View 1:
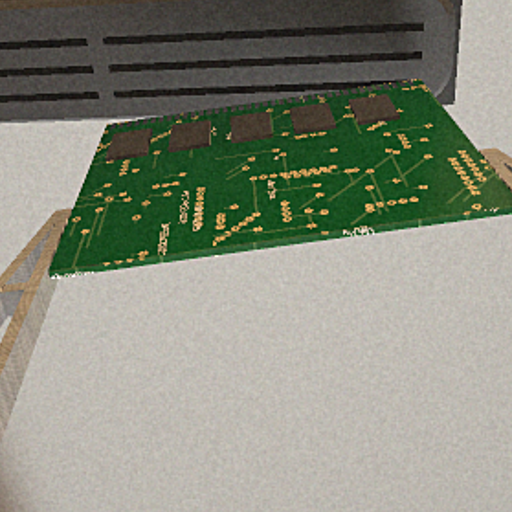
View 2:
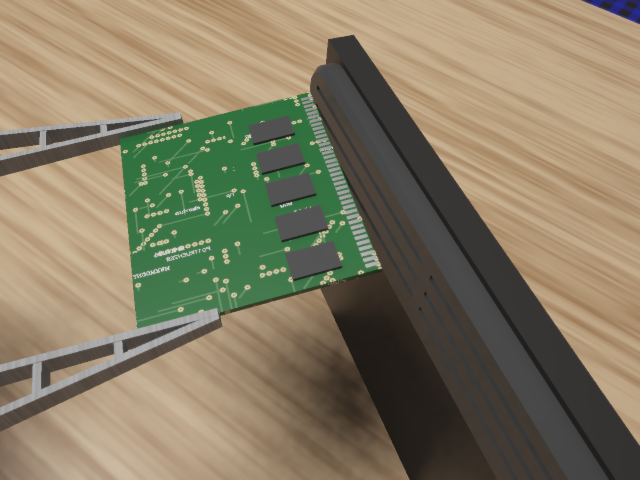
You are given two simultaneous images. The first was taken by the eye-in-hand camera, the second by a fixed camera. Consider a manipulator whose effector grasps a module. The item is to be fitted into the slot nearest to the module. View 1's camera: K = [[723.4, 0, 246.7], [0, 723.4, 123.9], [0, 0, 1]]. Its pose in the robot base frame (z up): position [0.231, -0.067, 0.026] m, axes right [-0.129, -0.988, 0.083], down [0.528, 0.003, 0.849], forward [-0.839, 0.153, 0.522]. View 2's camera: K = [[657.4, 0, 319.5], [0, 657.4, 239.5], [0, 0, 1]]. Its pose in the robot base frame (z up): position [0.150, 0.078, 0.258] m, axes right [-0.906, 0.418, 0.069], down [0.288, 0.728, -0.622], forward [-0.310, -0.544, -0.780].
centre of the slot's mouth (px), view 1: x=264, y=89
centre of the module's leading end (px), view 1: x=263, y=104
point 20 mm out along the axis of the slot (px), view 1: x=259, y=130
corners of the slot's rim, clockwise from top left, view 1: x=117, y=90, x=416, y=79, x=416, y=87, x=119, y=98
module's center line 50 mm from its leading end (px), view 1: x=276, y=197
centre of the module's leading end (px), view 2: x=342, y=170
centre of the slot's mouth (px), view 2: x=364, y=166
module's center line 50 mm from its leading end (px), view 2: x=180, y=212
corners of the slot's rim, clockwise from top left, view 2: x=318, y=86, x=421, y=259, x=420, y=264, x=318, y=91
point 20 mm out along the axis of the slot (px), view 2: x=303, y=180
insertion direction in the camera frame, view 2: [0.93, -0.25, 0.28]
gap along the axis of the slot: 7.4 mm
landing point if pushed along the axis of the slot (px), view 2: x=364, y=165
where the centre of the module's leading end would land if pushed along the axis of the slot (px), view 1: x=264, y=89
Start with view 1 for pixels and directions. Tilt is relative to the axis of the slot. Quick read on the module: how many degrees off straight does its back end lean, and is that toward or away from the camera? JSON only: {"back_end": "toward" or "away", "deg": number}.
{"back_end": "toward", "deg": 10}
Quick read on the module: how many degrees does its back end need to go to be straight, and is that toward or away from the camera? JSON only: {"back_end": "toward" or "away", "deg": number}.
{"back_end": "away", "deg": 10}
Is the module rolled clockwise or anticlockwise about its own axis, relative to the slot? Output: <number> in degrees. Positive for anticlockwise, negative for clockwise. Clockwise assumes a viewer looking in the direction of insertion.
+4
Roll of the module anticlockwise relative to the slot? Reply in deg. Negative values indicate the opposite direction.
+4
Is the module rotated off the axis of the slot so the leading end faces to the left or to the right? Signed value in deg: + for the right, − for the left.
-5
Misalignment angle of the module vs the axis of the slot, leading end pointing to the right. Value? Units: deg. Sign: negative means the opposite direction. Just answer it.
-5
